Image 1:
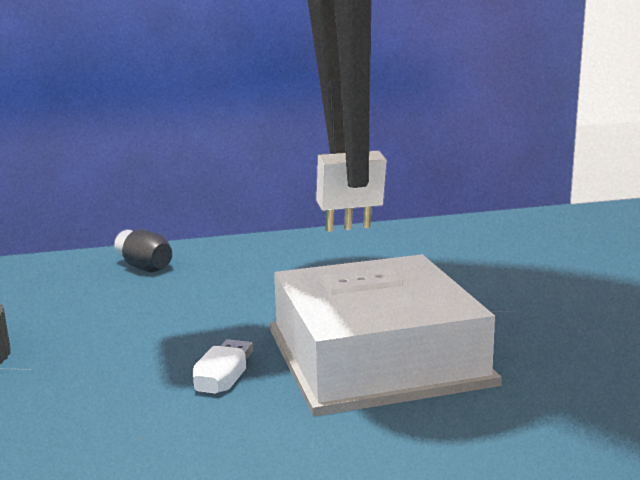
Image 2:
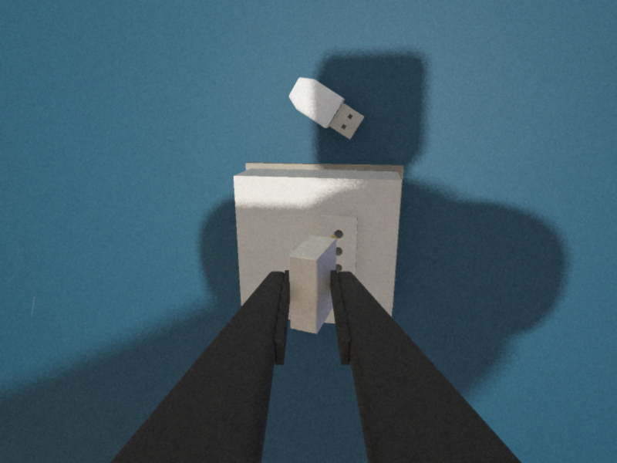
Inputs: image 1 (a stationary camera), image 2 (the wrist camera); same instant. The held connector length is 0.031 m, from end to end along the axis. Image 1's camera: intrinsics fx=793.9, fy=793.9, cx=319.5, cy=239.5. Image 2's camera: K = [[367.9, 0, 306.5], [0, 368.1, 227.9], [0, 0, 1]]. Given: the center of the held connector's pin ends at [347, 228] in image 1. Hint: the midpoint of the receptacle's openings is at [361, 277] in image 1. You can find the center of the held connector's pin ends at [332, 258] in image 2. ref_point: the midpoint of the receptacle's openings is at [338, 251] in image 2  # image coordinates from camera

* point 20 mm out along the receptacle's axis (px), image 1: [360, 232]
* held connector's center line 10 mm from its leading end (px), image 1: [349, 206]
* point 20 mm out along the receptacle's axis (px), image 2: [333, 269]
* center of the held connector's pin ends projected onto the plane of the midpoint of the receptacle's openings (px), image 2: [337, 239]
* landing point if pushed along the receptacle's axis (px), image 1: [348, 279]
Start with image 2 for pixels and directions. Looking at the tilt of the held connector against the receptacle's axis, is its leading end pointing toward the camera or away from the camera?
toward
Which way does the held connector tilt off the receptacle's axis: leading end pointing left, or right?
right
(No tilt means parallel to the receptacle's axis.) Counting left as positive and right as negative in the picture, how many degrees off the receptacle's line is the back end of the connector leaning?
11°
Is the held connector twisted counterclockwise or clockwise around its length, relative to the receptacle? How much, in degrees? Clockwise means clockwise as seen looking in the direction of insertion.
0°
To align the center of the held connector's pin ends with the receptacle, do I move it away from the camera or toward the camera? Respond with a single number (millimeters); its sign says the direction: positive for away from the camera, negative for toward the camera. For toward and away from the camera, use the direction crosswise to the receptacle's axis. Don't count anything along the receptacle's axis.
+5.4
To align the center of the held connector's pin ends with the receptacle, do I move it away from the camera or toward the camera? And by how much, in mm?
5.4 mm away
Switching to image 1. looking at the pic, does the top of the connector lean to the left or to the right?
right
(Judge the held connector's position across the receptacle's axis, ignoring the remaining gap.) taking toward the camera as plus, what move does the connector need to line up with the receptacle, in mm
-1.9 mm
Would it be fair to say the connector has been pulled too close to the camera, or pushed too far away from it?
pulled
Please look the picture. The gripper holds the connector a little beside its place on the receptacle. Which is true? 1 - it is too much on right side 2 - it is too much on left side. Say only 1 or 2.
2
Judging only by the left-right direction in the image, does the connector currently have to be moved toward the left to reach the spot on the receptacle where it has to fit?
No
